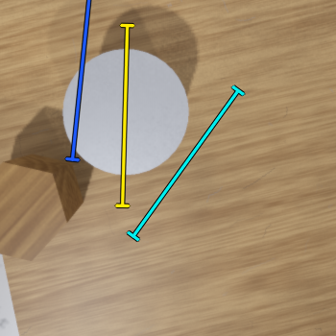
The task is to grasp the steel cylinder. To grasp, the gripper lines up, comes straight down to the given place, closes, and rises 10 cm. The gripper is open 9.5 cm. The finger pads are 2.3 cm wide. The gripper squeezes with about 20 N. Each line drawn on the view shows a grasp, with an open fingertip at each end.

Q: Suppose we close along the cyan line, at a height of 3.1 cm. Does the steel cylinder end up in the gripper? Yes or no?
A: No
